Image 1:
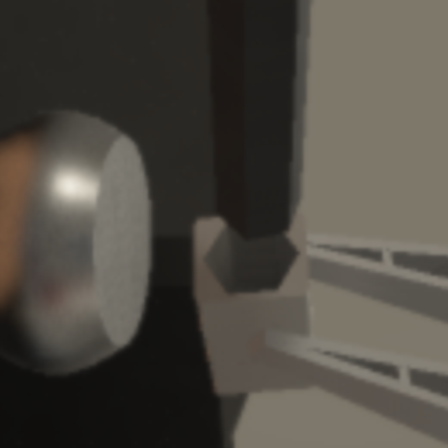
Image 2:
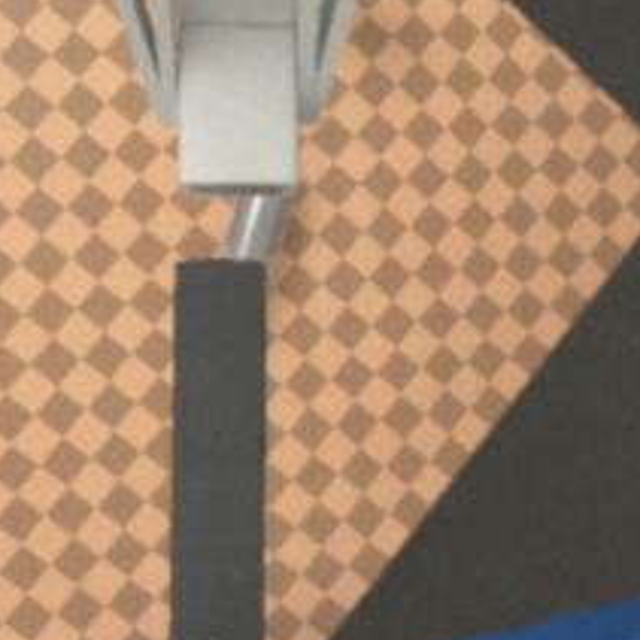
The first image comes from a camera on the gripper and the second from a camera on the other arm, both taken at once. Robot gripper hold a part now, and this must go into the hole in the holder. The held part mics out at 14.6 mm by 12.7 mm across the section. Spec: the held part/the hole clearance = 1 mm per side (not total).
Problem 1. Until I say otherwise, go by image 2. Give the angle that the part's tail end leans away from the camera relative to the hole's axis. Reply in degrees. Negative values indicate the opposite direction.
-4

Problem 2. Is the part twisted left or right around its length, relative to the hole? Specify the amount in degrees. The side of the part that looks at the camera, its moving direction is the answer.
11° left

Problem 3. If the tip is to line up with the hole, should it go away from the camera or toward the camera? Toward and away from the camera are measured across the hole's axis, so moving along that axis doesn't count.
away

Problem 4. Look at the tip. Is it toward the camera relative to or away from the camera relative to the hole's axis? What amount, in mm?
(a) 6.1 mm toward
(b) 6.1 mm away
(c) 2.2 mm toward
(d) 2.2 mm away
c

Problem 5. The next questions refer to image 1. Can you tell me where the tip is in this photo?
(258, 206)

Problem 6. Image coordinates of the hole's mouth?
(251, 256)

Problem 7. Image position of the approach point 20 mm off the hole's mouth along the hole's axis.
(242, 189)

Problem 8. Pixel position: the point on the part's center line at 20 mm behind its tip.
(259, 131)

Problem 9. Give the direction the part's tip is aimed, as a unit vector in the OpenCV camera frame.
[-0.06, 0.63, 0.78]

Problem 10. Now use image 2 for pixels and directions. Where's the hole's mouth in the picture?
(237, 189)

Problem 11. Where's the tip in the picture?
(221, 263)

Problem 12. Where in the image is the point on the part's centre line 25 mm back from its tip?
(219, 432)

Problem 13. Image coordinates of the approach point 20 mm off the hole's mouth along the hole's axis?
(238, 321)

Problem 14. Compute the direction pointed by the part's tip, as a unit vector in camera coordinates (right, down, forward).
[0.00, -0.99, 0.11]

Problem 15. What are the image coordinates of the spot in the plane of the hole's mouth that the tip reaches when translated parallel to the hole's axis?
(221, 188)

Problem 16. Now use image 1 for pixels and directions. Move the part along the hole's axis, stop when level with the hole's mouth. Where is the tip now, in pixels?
(263, 243)

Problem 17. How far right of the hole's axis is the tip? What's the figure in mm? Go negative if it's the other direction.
2.3

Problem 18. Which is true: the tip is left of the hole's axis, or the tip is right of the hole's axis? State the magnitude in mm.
2.3 mm right
